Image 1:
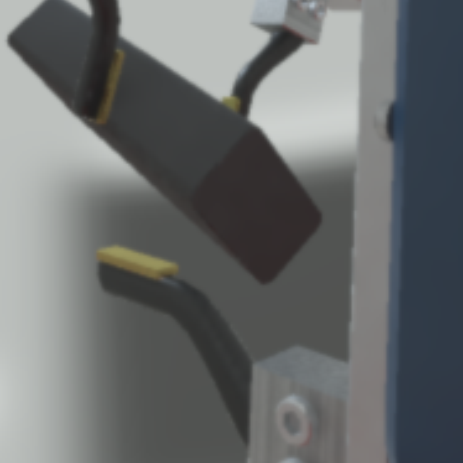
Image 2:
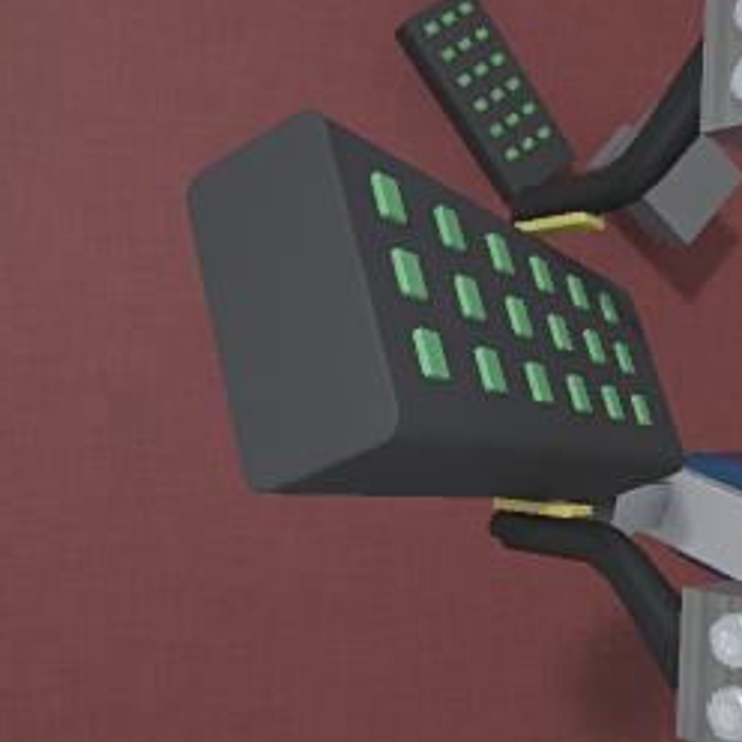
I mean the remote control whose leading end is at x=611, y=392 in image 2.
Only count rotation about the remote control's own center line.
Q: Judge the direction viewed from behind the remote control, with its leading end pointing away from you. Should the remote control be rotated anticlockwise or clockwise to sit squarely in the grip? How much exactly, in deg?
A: Clockwise, 23 deg

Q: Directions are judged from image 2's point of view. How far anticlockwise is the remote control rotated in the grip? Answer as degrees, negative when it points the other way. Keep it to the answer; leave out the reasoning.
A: 23

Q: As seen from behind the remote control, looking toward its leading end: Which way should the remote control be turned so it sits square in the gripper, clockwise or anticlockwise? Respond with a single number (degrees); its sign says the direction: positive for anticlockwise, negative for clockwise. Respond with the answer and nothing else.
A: -23
